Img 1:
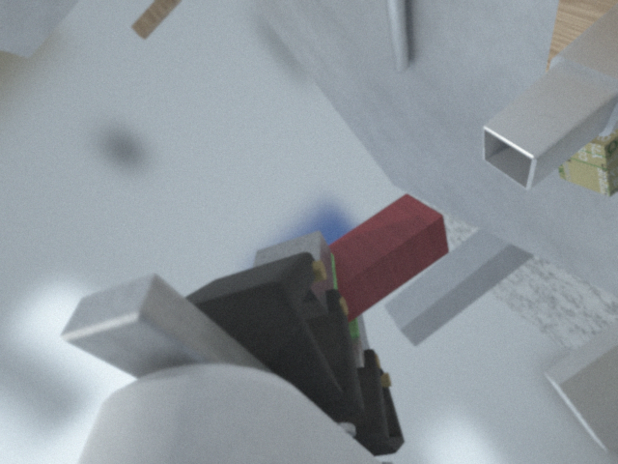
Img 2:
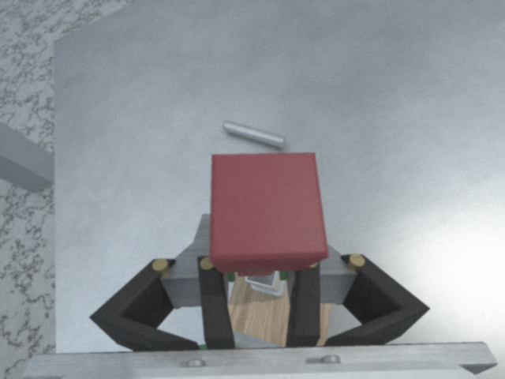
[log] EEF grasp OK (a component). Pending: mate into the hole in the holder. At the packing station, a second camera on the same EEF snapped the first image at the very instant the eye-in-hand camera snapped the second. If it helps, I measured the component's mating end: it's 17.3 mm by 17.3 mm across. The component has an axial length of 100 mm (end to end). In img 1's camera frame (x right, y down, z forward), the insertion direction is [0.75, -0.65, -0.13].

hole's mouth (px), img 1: x=505, y=159
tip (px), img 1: x=428, y=221
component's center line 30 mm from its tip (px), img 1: x=356, y=271
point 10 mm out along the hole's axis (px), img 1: x=480, y=180
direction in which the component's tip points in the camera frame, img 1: [0.83, -0.55, 0.09]
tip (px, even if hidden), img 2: x=253, y=260
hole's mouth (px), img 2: x=262, y=269
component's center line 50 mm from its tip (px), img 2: x=257, y=243
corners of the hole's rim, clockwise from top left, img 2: x=253, y=253, x=278, y=259, x=272, y=286, x=246, y=279
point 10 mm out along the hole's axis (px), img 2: x=259, y=266
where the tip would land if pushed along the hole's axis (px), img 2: x=263, y=269
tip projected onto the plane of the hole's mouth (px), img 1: x=505, y=158
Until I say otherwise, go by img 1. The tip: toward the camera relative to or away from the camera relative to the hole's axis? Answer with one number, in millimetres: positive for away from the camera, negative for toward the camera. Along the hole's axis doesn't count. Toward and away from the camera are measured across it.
-1
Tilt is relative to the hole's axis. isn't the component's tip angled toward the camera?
no
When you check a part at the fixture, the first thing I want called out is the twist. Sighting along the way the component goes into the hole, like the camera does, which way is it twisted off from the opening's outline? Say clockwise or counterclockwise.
counterclockwise
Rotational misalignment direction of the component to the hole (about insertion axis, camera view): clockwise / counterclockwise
counterclockwise
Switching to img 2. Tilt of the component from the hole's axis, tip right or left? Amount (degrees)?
left, 14°
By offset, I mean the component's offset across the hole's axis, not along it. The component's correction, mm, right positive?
-1 mm
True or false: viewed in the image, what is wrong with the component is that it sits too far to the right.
True
